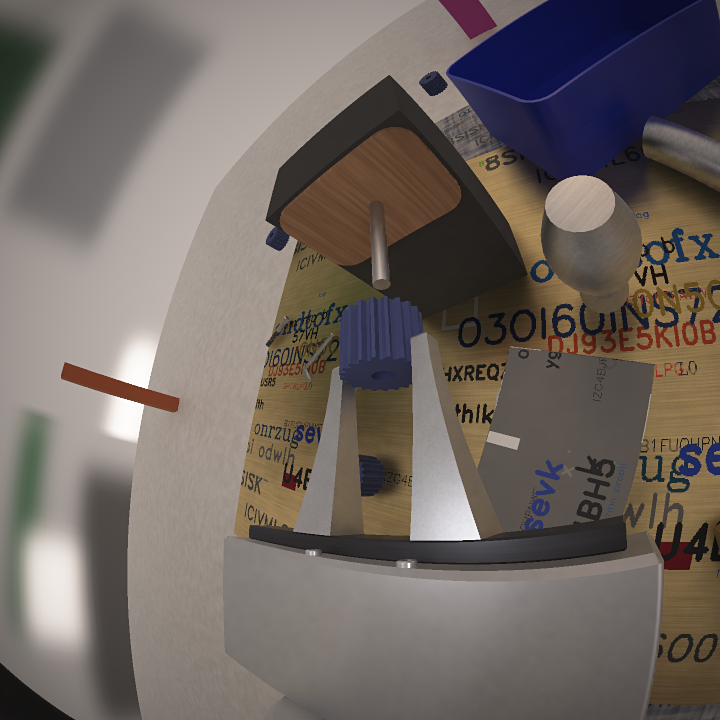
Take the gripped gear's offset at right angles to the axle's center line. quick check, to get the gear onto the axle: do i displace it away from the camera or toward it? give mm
toward the camera, 1.2 mm

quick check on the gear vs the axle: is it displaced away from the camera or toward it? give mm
away from the camera, 1.2 mm

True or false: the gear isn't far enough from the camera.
False

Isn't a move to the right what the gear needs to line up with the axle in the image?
Yes
